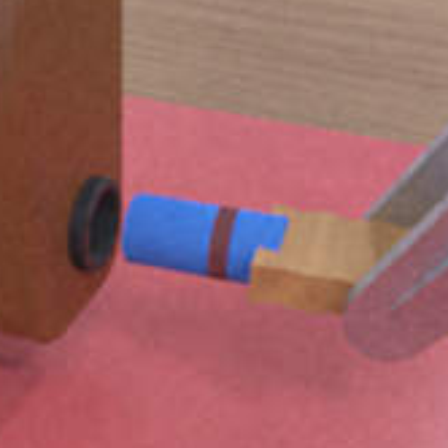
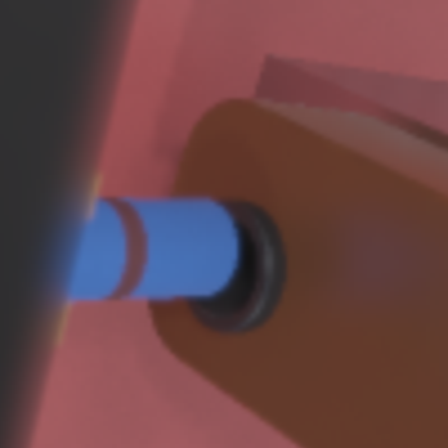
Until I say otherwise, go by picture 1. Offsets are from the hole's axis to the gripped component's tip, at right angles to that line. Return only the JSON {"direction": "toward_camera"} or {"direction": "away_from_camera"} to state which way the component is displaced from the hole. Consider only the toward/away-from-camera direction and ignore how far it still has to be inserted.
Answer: {"direction": "toward_camera"}
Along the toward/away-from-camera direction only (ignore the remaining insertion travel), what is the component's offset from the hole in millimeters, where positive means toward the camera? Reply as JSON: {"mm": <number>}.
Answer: {"mm": 4.4}
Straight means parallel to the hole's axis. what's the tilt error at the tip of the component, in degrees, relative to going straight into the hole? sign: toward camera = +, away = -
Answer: +3°
